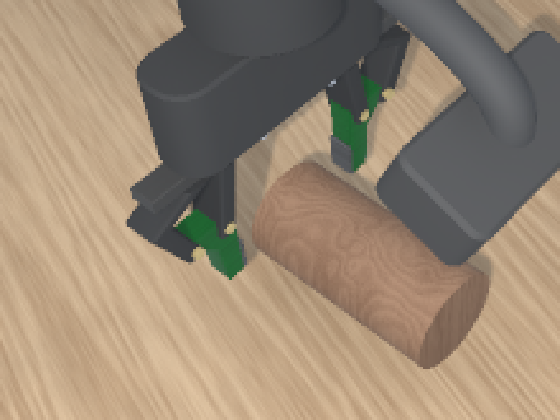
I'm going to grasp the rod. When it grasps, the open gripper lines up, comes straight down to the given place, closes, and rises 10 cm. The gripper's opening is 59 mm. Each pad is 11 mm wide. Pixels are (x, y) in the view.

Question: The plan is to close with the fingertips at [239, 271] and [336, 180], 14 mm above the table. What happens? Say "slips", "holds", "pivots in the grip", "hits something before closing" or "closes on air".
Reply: holds
